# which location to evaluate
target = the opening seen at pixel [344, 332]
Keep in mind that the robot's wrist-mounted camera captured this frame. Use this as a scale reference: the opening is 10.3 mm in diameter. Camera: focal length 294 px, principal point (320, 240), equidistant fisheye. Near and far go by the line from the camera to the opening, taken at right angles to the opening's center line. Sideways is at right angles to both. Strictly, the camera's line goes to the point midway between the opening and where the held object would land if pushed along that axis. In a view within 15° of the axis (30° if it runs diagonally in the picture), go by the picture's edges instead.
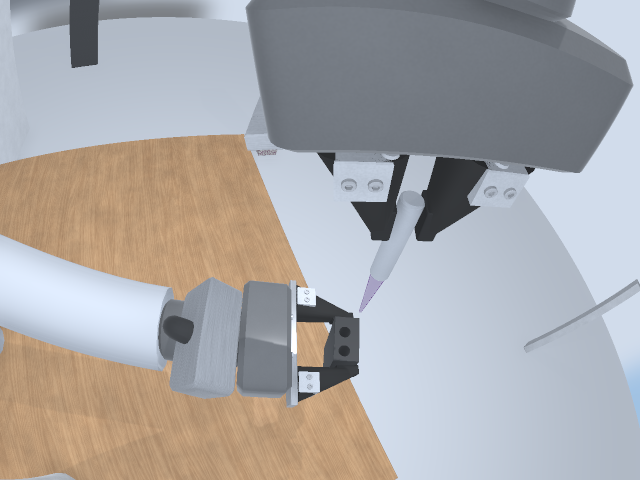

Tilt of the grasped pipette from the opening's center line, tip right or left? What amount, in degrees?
0°
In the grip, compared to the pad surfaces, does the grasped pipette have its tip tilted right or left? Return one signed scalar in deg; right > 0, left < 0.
-7
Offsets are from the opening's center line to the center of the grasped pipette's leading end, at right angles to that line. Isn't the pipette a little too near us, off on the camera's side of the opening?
Yes
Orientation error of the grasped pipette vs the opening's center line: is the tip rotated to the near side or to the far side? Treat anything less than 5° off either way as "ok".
ok
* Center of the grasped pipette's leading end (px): (360, 311)
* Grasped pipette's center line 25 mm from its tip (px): (368, 295)
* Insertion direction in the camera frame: [-0.09, 0.63, 0.77]
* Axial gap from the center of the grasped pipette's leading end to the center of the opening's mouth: 57.8 mm
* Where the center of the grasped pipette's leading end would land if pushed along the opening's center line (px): (346, 339)
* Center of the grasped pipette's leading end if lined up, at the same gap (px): (358, 303)
